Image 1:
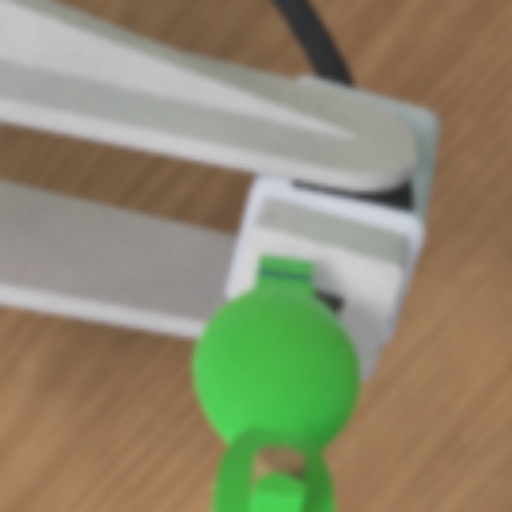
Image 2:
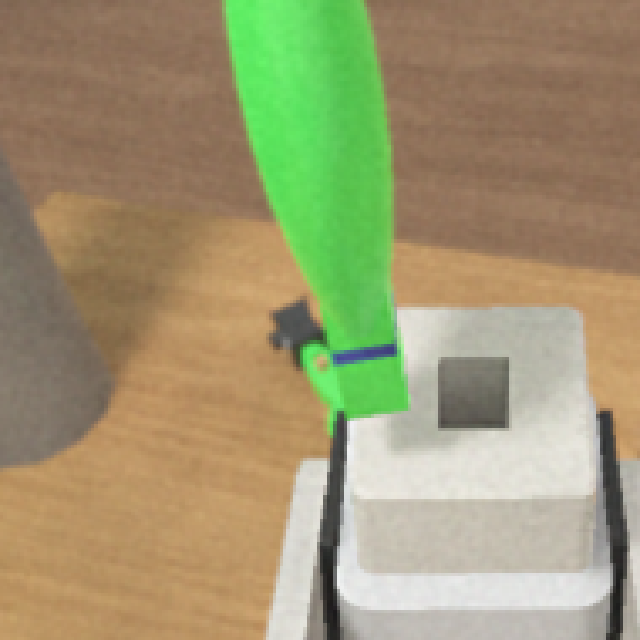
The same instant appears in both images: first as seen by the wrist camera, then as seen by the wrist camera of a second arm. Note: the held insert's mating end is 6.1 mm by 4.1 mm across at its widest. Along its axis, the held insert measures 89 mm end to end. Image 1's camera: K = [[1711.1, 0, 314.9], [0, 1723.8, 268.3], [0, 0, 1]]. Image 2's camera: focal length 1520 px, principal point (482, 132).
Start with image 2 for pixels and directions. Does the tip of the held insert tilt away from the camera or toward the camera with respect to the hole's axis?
toward

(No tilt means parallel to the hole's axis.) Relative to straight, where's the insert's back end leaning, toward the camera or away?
It's leaning away from the camera.
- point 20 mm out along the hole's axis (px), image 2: (472, 168)
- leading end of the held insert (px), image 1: (283, 272)
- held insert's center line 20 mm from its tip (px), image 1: (278, 353)
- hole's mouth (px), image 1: (312, 307)

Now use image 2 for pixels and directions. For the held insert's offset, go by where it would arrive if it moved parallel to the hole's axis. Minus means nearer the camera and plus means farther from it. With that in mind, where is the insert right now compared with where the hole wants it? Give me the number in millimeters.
-4.0 mm
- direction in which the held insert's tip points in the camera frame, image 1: [0.01, -0.40, 0.92]

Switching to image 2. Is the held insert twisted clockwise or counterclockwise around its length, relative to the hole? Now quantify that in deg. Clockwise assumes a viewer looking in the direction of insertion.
5° counterclockwise
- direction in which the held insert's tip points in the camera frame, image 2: [0.13, 0.85, 0.51]
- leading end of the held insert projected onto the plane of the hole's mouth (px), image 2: (379, 438)
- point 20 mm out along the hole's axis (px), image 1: (287, 404)

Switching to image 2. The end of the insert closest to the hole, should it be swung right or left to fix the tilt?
It should be swung left.
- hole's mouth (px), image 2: (473, 392)
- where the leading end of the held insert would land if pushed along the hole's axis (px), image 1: (289, 251)
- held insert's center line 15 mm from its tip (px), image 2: (336, 200)
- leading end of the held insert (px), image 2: (376, 386)

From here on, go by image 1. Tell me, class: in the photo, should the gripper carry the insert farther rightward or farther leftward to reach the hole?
It should carry it farther rightward.

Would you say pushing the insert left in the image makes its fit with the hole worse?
Yes
